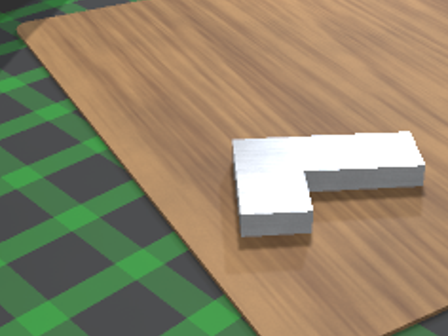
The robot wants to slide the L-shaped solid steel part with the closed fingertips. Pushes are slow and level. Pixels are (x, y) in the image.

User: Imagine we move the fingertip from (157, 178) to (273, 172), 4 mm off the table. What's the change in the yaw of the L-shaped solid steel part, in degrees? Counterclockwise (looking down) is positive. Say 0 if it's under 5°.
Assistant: 0
